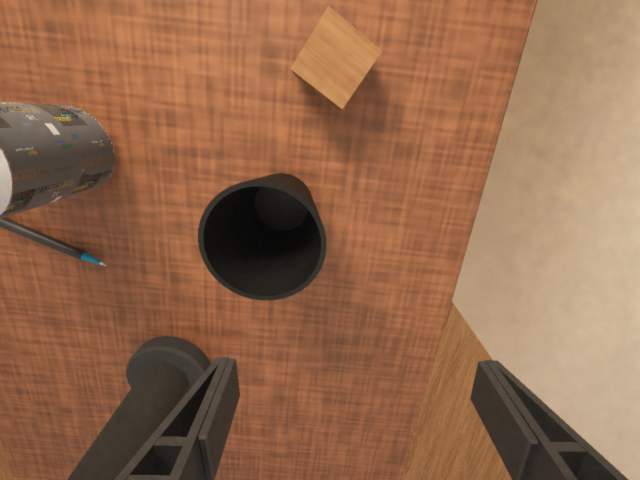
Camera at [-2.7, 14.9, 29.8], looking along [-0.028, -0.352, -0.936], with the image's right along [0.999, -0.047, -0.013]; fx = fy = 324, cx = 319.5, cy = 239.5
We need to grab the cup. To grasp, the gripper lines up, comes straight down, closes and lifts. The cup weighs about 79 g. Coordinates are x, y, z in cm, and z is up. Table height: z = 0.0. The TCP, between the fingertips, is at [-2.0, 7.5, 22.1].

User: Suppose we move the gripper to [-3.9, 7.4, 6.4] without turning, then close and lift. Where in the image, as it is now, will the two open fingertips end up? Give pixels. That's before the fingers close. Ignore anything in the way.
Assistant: [265, 224] and [359, 225]

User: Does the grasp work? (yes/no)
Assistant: yes
